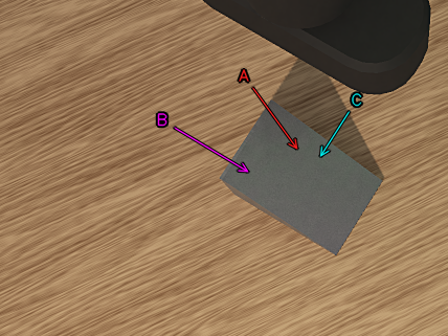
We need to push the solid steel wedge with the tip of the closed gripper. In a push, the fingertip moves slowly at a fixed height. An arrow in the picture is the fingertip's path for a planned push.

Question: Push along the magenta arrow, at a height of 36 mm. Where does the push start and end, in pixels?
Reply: From [174, 127] to [247, 171]

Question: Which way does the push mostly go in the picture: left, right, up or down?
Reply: right

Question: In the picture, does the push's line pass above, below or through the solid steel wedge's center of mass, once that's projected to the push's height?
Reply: Below it

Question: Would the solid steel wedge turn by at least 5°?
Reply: Yes
